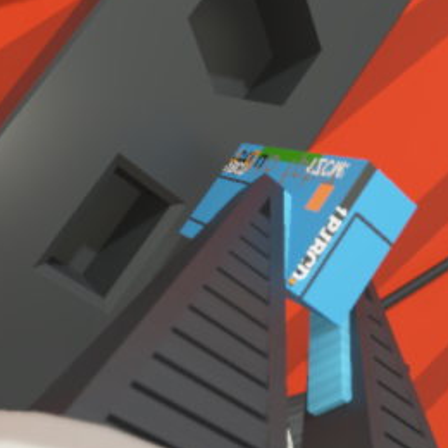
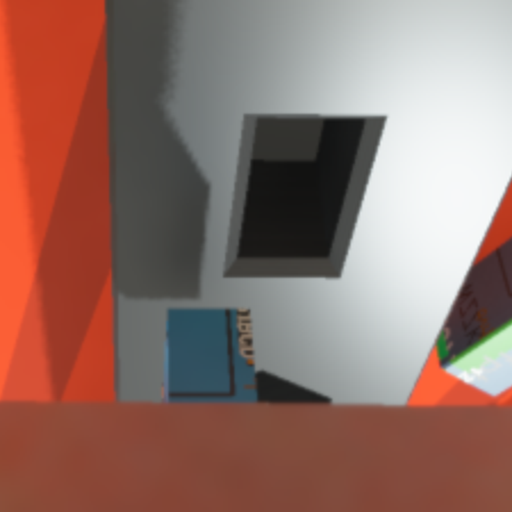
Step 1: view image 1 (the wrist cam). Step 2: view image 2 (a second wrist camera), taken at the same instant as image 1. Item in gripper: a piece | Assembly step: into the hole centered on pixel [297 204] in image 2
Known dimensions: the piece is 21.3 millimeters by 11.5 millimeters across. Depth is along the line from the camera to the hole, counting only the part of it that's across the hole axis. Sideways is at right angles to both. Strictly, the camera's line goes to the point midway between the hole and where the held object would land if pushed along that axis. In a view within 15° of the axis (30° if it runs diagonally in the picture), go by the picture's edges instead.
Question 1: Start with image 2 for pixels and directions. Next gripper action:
Move the piece 15.0 mm to the right and 15.7 mm toward the viewer. Then guide it straight in.
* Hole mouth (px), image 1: (113, 234)
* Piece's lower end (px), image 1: (232, 203)
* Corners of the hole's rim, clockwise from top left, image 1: (120, 166), (174, 206), (106, 301), (47, 265)
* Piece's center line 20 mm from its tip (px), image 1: (279, 219)
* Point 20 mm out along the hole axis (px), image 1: (141, 255)
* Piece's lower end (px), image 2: (203, 357)
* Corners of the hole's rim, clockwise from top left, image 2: (257, 127), (368, 129), (330, 268), (237, 267)
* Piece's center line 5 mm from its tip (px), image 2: (204, 384)
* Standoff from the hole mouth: 12.2 mm
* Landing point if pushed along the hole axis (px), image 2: (200, 296)
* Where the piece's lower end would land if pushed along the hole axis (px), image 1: (209, 196)
